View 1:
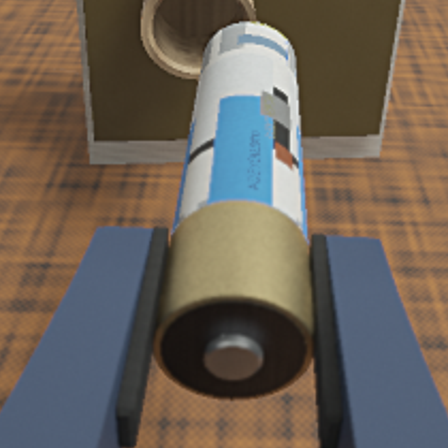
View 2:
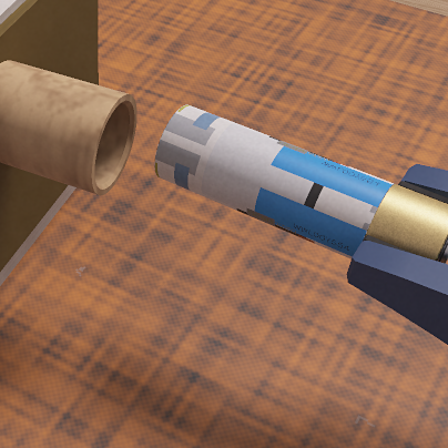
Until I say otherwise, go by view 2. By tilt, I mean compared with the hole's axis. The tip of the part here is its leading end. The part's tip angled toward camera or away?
away
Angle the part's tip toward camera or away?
toward
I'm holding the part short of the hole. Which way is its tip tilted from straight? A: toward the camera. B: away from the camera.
B
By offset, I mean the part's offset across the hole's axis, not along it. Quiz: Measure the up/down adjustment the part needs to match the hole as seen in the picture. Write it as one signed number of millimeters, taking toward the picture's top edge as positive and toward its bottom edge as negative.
-4.8 mm
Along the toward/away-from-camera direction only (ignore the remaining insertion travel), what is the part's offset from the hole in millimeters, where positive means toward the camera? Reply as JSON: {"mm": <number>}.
{"mm": -8.6}
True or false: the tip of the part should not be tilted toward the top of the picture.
True
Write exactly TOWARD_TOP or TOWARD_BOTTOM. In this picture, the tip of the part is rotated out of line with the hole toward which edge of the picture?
TOWARD_TOP
